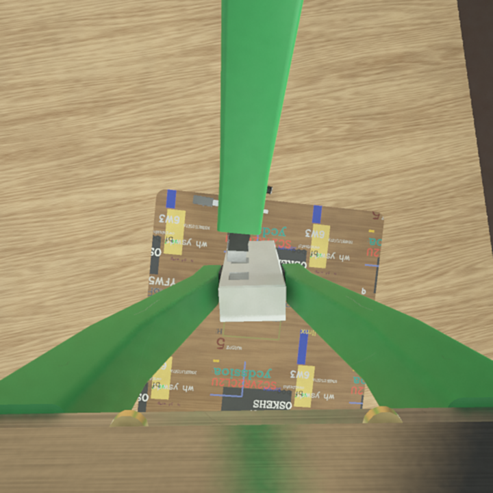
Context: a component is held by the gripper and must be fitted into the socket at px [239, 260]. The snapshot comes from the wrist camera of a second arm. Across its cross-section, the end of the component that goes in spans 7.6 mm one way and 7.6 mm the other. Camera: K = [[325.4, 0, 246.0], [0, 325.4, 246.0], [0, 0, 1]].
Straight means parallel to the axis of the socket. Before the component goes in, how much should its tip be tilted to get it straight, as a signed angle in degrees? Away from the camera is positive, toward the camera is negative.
-15°
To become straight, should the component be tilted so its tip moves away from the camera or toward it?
It should be tilted so its tip moves toward the camera.
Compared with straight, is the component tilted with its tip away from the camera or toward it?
It's tilted with its tip away from the camera.
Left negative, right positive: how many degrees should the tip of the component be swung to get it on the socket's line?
6°
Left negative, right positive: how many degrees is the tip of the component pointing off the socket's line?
-6°
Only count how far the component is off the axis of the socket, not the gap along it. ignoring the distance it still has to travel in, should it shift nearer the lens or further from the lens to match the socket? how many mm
further from the lens, 22.8 mm
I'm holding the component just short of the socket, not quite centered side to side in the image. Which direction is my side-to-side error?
Leftward.
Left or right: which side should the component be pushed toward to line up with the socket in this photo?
right
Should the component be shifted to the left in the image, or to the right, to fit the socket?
It should be shifted to the right.
